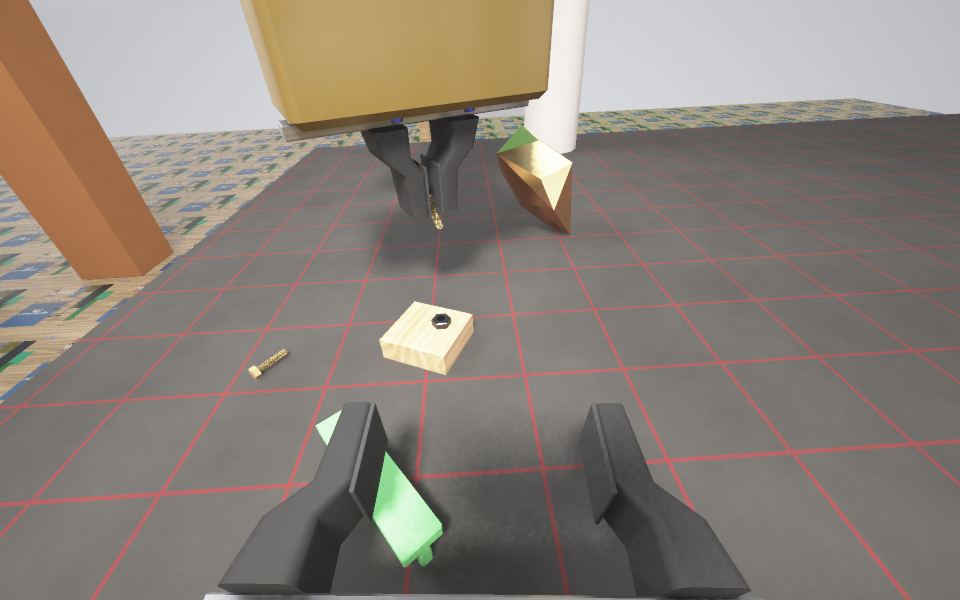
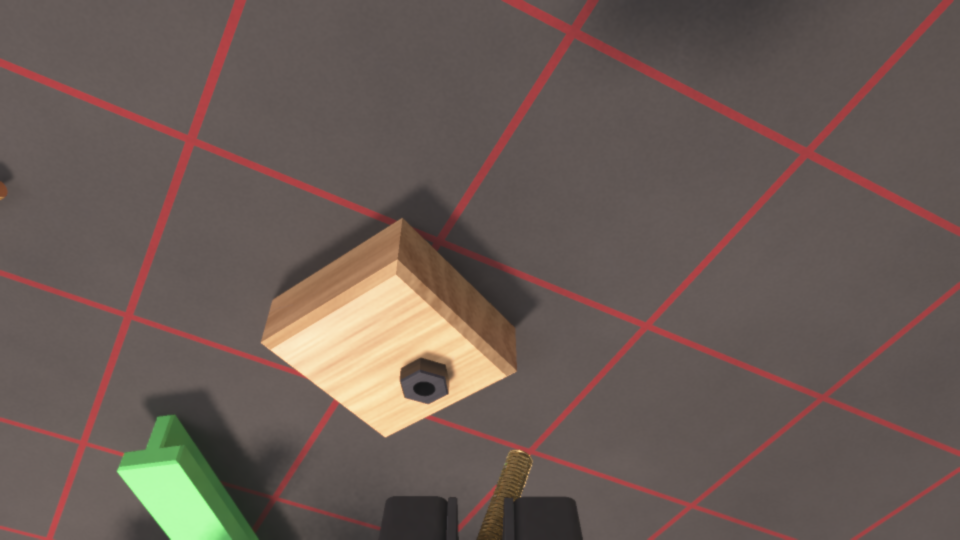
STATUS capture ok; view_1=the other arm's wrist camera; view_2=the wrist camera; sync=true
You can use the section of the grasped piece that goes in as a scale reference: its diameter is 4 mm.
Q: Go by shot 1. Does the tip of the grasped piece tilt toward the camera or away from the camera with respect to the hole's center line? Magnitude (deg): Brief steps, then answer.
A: Tip at x=440, y=226
10 mm back along its center line: x=433, y=212
If it were straight, that would be at x=438, y=210
The difference has a component of 1.1 px toward the camera
At about 0.69 px/mm, that's 1.1 / 0.69 = 1.6 mm
Its rear end leans asin(1.6 / 10) = 9° that way, so its tip points away from the camera
Answer: 9° away
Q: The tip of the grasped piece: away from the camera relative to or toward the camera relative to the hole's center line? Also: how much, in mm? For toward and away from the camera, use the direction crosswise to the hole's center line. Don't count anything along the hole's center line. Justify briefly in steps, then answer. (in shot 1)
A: Shot 1: tip at x=440, y=226, hole at x=441, y=318
Shot 2: tip at x=520, y=457, hole at x=424, y=388
Let g be the gap along the axis, d the offset away from shot 1's camera, and s the offset to the right in shot 1
s ≈ 5.4 mm
In shot 1 it looks 51.7 mm out along the axis: 0.79 g + 0.61 d - 0.01 s = 51.7
In shot 2 it looks 9.3 mm out along the axis: 0.75 g - 0.63 d + 0.19 s = 9.3
Solving: g = 39.4 mm, d = 33.8 mm
Answer: 33.8 mm away
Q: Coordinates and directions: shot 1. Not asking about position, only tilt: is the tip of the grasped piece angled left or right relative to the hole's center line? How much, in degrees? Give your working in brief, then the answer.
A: Tip at x=440, y=226
10 mm back along its center line: x=433, y=212
If it were straight, that would be at x=438, y=210
The difference has a component of 5.1 px left
At about 1.82 px/mm, that's 5.1 / 1.82 = 2.8 mm
Its rear end leans asin(2.8 / 10) = 16° that way, so its tip points right
Answer: 16° right
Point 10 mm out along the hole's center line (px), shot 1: x=439, y=303
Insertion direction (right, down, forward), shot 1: [0.04, 0.81, 0.58]
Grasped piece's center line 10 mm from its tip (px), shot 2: x=500, y=513
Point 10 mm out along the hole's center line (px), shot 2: x=421, y=426
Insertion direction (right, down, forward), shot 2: [0.01, -0.65, 0.76]
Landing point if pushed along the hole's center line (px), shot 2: x=513, y=284
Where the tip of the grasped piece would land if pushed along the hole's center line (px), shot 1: x=446, y=284
